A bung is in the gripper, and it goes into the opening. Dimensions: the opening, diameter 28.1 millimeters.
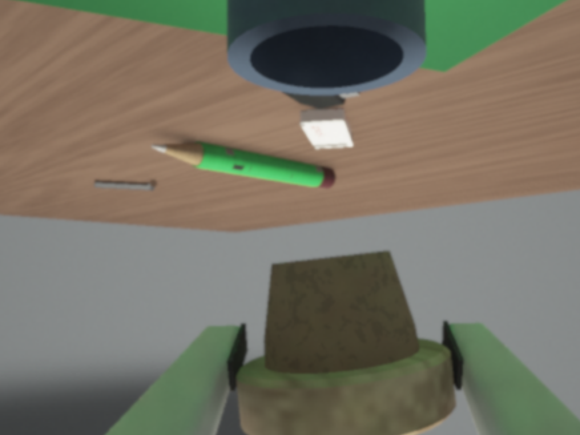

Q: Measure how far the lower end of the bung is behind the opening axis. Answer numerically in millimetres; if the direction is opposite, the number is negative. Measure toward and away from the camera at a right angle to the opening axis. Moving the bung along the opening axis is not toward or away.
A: 0.0
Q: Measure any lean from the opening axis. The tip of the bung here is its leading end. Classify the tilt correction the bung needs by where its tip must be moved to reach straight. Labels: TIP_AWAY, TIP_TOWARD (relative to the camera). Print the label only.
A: TIP_AWAY
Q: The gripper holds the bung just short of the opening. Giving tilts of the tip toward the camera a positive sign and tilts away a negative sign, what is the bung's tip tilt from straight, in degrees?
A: +3°
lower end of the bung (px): x=330, y=257
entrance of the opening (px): x=326, y=61
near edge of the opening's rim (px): x=326, y=25
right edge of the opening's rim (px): x=403, y=59
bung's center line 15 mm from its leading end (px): x=339, y=340
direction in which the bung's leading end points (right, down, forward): [-0.11, -0.99, 0.01]
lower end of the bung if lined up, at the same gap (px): x=330, y=257
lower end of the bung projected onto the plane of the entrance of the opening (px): x=326, y=61
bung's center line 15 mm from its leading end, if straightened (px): x=332, y=341
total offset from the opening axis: 0.0 mm
